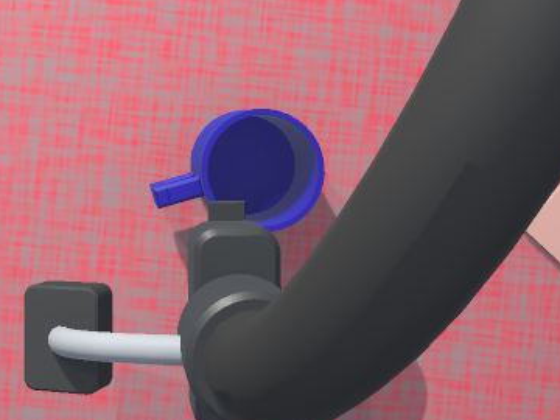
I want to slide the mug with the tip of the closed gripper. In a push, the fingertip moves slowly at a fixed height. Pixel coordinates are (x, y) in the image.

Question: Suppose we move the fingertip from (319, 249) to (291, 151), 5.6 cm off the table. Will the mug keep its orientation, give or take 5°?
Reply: No
